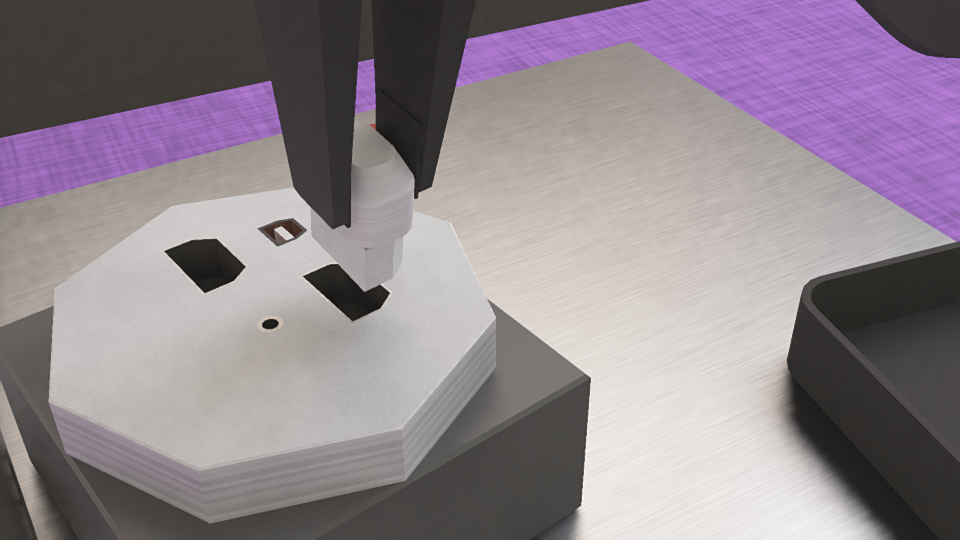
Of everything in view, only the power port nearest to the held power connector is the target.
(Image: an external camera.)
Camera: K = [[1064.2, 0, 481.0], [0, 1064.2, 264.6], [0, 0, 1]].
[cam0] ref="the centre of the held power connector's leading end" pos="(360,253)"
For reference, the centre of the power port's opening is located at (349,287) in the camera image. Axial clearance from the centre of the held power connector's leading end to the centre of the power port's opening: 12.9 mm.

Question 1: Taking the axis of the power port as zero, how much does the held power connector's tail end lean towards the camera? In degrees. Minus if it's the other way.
8
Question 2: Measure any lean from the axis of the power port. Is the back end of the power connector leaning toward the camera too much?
Yes
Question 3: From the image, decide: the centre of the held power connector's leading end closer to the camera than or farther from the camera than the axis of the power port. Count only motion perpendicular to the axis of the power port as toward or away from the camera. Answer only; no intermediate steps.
closer
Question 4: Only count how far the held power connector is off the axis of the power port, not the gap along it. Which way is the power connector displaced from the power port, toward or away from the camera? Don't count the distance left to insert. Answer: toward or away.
toward
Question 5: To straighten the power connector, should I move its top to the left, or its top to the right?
Top to the left
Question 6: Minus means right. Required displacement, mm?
3.1 mm
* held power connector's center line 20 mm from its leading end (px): (360,183)
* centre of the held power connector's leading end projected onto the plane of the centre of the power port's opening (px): (364,299)
